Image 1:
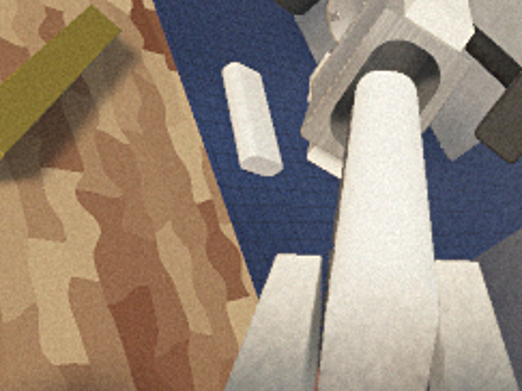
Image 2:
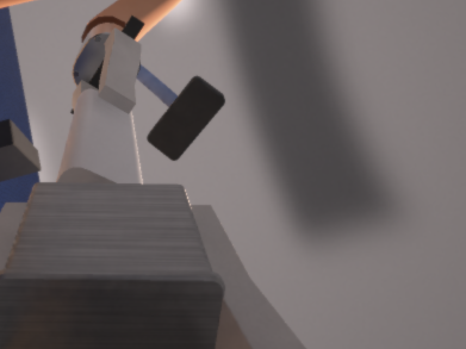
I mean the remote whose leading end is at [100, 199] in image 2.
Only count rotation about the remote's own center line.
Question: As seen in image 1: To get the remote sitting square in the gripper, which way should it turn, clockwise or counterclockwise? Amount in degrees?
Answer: counterclockwise, 4.4°
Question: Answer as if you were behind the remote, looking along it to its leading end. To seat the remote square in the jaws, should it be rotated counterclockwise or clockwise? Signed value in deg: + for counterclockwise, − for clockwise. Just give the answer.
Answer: 4.4
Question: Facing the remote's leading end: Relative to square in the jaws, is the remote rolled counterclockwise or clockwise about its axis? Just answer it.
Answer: counterclockwise
